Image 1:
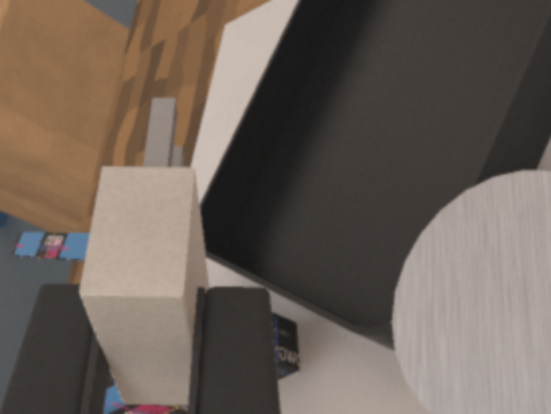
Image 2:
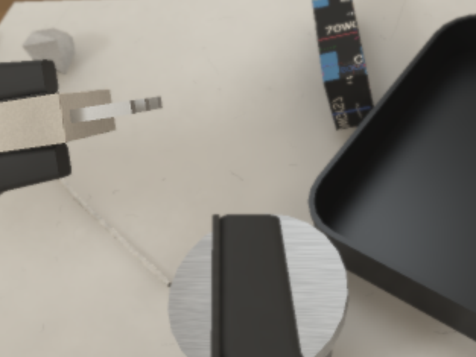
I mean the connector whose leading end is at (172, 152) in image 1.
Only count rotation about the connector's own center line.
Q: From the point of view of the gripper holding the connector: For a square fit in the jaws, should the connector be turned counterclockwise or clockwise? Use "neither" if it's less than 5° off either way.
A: neither
